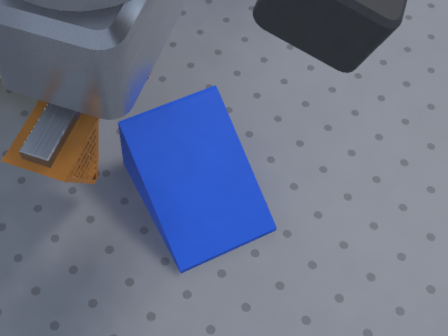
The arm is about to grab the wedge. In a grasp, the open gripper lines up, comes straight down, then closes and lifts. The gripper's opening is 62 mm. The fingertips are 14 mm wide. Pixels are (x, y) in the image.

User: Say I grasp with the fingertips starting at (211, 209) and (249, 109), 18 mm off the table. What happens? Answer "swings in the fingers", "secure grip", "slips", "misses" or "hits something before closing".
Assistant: slips
